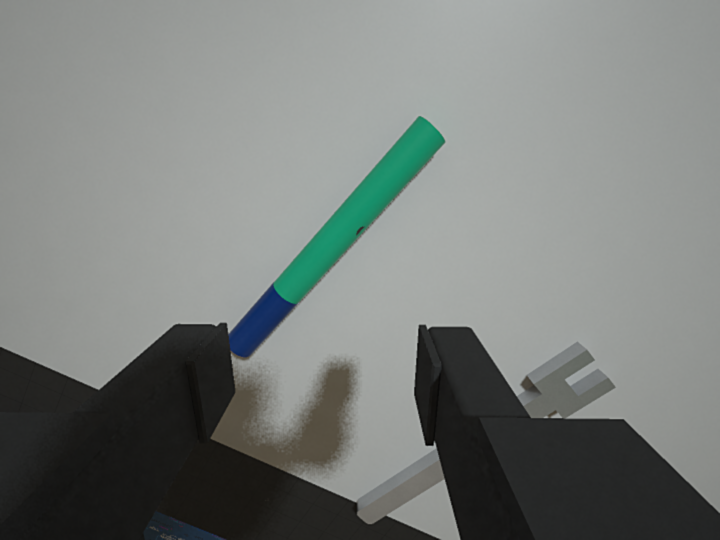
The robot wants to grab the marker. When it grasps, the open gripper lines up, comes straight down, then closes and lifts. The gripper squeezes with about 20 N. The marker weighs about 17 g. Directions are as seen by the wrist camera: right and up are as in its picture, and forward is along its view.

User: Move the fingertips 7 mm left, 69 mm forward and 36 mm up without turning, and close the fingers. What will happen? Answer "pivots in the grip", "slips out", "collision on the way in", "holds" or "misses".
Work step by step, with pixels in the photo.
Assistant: Open fingertips: [272, 246] and [377, 247]
Their height above the table: 5 mm
Way in: clear.
The fingers overlap it by 12 mm from their tips.
Width at the pads: 34 mm
Once gripped, the pads press on it head-on.
Weight: about 17 g
Center of mass: [325, 248], 0 mm horizontally from the middle of where it's gripped
The pads can hold that.
Answer: holds
